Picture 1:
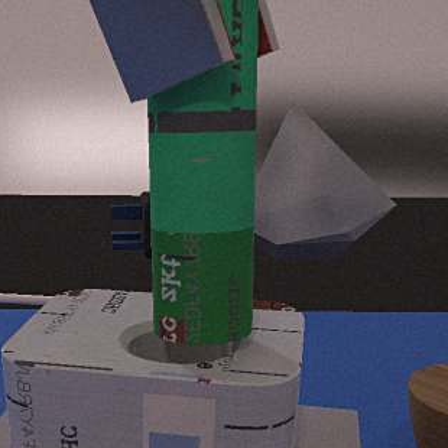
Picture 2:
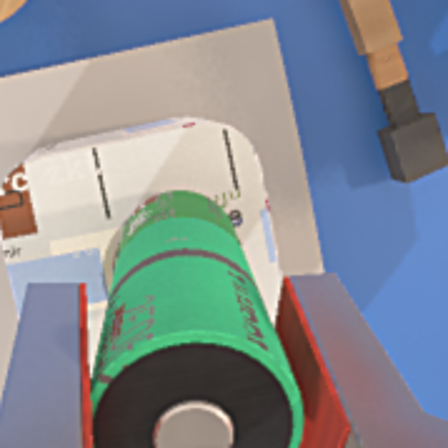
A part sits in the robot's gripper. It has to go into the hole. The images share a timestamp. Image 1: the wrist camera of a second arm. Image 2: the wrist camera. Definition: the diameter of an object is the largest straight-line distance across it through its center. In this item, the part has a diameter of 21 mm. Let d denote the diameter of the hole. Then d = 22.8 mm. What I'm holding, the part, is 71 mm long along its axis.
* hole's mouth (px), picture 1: (179,339)
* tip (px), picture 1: (202,331)
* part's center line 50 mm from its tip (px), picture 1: (201,78)
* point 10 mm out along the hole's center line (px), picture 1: (180,295)
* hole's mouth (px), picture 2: (174,272)
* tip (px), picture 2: (178,246)
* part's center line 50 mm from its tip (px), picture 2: (187,353)
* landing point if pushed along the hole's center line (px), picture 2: (177,243)
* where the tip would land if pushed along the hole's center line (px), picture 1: (202,343)
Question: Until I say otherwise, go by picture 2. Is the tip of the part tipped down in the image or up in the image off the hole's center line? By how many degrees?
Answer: up, 4 degrees
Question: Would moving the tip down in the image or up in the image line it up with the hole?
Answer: down
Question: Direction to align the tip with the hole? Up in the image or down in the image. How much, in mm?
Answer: down, 5.4 mm
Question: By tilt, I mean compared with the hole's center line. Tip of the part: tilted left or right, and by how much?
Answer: Right by 5°
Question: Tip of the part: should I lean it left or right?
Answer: Left.
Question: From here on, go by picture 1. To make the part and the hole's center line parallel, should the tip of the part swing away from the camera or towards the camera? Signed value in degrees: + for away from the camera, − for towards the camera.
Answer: 6
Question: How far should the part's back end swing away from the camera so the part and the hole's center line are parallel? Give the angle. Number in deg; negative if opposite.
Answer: -6
